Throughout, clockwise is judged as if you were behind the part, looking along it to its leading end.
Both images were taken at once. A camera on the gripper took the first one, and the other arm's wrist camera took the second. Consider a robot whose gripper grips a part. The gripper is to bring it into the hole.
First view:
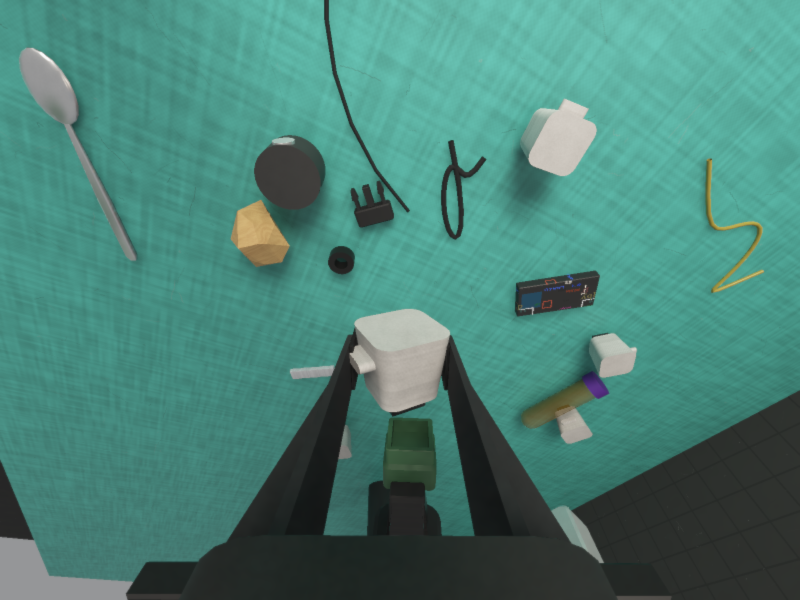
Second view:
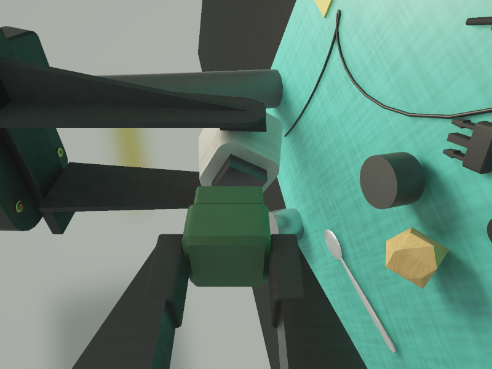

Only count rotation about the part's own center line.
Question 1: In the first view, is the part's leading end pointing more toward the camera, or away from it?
away
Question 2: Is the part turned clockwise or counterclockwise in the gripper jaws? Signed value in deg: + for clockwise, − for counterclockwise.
-27.3
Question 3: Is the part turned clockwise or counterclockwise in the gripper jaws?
counterclockwise
